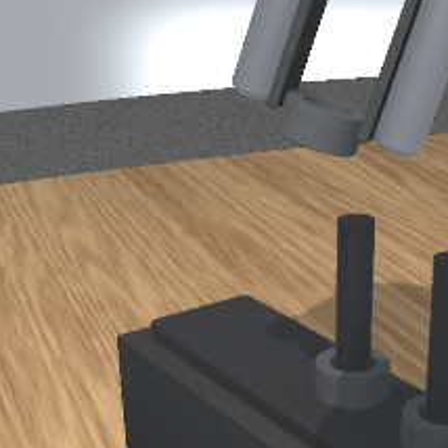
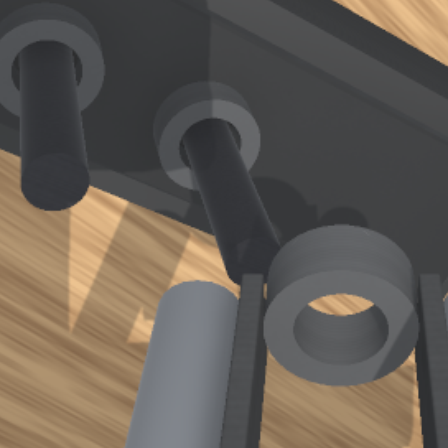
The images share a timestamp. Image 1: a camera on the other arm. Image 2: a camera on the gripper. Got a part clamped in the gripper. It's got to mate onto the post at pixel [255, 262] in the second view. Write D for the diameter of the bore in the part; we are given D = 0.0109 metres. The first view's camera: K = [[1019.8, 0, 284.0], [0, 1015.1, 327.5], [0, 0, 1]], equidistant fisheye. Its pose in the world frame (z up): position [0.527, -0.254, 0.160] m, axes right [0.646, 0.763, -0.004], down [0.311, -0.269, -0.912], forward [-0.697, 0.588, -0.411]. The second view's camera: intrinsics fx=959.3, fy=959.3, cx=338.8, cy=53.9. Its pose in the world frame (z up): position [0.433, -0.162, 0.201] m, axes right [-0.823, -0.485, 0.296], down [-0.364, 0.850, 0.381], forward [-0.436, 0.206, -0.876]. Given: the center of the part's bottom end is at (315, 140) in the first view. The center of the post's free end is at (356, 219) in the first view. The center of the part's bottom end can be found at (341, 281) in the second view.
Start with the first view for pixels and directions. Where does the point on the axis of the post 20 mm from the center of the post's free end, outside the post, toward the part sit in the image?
(357, 131)
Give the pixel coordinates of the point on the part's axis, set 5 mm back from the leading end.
(323, 118)
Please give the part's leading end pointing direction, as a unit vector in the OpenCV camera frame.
[-0.30, 0.86, 0.41]
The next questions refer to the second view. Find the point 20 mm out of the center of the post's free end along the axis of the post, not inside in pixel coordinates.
(290, 355)
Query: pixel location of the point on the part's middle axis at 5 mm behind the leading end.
(341, 311)
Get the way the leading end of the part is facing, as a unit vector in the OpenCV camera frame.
[0.00, -0.48, 0.88]
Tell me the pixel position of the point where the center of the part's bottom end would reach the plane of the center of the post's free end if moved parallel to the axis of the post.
(299, 198)
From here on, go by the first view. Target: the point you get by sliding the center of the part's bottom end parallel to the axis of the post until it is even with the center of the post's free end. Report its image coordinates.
(315, 228)
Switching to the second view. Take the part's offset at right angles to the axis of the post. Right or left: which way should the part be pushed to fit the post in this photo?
It should be pushed to the left.
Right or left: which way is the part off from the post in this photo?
It's off to the right.
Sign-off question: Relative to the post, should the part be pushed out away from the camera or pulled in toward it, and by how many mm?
Out away from the camera, 6.7 mm
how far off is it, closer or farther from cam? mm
closer, 6.7 mm
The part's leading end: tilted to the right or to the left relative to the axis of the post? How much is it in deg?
right, 18°
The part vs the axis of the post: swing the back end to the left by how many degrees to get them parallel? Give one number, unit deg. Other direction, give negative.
-18
